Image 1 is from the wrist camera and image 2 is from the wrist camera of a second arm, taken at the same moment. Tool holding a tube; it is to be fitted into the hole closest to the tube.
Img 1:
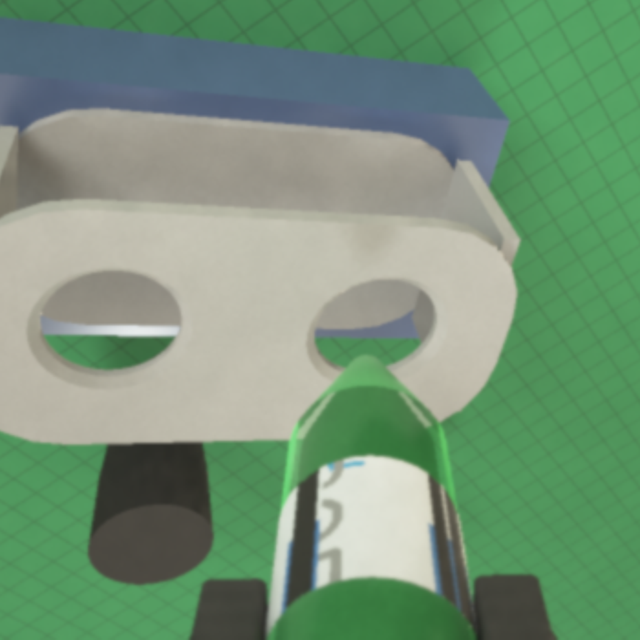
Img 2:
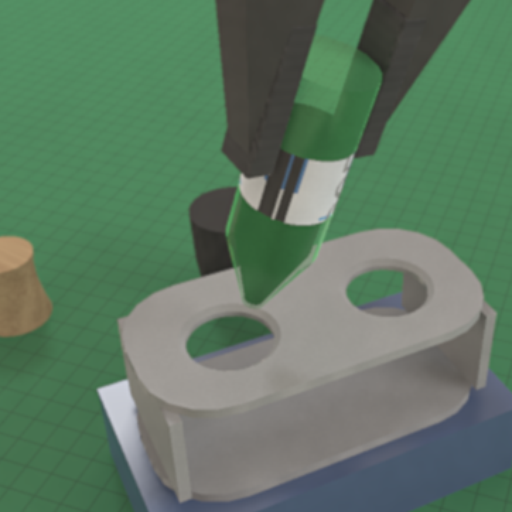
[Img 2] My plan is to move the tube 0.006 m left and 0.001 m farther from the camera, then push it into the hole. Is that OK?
No. Swing the tube's tail end 16° left and 5° farther from the camera, pivoting on its tip. Then make that move, and guide it straight in.
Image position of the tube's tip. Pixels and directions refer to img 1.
[366, 369]
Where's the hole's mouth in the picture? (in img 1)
[378, 334]
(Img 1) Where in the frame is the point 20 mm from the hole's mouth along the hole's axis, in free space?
[407, 428]
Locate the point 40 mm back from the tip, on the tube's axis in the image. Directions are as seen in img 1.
[370, 589]
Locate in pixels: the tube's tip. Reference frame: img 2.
[252, 301]
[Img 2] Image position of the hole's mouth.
[229, 335]
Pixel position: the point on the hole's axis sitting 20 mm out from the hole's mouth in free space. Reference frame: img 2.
[224, 270]
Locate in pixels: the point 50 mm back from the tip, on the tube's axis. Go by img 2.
[310, 124]
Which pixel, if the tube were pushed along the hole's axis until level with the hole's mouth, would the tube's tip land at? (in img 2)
[254, 337]
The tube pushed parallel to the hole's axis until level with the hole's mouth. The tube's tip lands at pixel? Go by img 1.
[352, 319]
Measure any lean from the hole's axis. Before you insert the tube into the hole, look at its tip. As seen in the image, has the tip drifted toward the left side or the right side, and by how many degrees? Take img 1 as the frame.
The right side, 8 degrees
